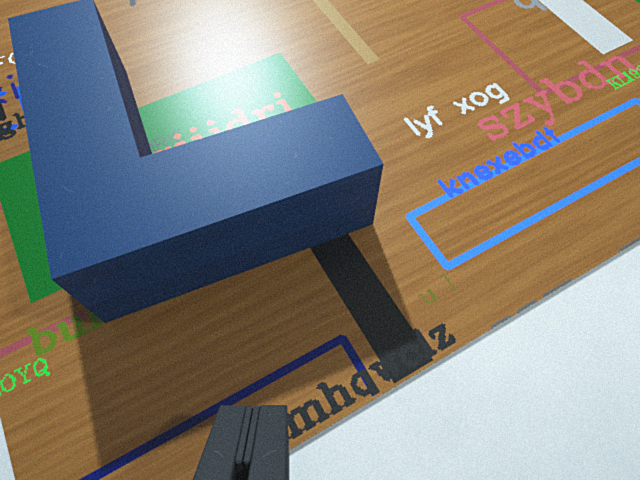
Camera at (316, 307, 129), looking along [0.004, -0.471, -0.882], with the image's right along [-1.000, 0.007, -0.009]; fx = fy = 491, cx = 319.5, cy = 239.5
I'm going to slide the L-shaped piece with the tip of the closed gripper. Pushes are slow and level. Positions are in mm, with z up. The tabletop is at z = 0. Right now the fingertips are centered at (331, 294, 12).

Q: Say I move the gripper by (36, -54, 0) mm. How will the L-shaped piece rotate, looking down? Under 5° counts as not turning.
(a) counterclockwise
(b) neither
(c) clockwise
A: c

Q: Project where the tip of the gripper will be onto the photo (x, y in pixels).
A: (136, 224)

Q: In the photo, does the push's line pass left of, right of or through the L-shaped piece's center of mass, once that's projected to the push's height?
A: Left of it
